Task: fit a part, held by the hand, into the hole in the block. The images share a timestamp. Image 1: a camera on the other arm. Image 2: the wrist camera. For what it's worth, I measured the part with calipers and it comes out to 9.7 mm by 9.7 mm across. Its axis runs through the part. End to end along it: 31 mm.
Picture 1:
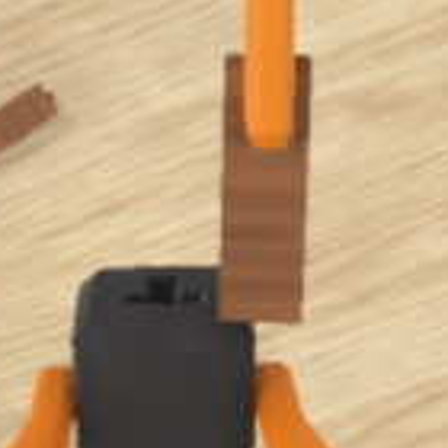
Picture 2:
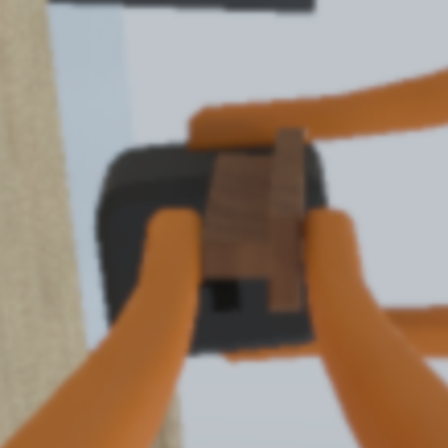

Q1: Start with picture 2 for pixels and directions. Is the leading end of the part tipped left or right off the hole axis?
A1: right
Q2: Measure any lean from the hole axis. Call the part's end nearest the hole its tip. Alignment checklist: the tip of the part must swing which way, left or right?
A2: left
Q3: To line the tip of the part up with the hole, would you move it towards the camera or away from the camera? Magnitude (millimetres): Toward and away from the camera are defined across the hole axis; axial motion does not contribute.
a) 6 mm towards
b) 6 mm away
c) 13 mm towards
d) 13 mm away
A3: d
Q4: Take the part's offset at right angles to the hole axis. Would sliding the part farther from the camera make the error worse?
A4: No
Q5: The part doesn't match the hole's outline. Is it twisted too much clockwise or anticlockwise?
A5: clockwise
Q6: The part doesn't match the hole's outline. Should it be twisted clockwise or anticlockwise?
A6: anticlockwise
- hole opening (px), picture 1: (162, 289)
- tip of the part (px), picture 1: (261, 310)
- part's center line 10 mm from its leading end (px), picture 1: (263, 230)
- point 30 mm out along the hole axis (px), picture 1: (157, 53)
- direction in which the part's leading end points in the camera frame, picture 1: [-0.01, 0.96, 0.26]
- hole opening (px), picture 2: (193, 273)
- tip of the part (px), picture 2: (261, 168)
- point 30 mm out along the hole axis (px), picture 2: (184, 387)
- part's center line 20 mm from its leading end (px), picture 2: (254, 225)
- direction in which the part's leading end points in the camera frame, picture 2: [0.03, -0.20, 0.98]
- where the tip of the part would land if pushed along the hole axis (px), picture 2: (261, 167)
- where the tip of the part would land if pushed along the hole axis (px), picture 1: (261, 313)
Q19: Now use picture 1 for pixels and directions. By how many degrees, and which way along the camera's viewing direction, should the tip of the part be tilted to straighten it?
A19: 2° away from the camera
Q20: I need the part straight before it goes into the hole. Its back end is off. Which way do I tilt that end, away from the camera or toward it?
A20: Toward the camera.
